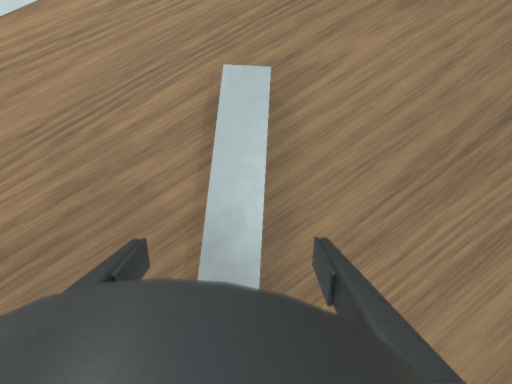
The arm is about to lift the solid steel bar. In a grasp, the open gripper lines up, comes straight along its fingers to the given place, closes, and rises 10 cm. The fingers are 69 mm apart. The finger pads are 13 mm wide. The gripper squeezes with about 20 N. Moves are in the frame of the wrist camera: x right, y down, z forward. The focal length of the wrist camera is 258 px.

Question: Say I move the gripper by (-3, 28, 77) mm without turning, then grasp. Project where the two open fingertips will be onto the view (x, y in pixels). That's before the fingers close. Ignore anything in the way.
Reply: (188, 266) and (284, 265)

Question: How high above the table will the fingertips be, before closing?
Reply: 10 mm

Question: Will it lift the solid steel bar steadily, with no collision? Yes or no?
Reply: No
